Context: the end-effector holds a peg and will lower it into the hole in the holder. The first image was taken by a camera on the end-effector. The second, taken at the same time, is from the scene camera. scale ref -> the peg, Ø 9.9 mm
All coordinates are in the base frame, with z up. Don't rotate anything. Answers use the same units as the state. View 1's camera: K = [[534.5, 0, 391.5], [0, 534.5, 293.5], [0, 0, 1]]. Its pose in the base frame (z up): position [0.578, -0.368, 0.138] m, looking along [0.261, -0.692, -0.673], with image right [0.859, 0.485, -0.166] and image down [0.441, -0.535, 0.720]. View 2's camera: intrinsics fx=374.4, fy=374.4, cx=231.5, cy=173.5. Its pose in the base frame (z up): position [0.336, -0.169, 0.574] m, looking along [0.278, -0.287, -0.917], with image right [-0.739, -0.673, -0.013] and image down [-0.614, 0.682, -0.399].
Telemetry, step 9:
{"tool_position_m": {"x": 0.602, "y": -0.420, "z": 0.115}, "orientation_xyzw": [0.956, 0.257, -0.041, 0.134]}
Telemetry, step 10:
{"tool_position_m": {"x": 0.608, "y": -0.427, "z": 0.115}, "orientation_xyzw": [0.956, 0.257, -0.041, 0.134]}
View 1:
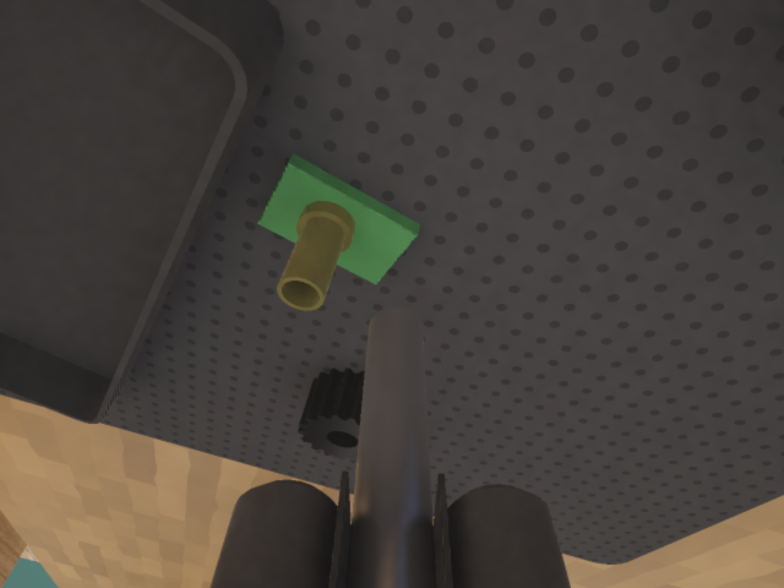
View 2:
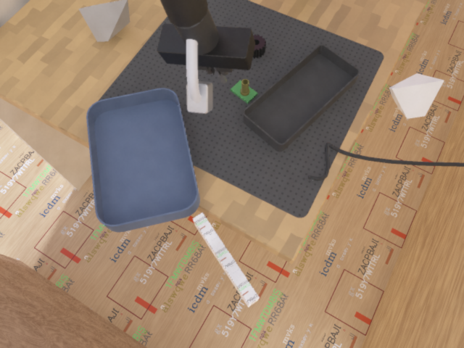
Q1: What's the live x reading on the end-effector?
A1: 0.608

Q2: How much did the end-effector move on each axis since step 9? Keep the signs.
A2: {"x": 0.006, "y": -0.007, "z": 0.000}

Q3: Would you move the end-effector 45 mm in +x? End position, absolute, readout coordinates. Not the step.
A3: {"x": 0.653, "y": -0.427, "z": 0.115}
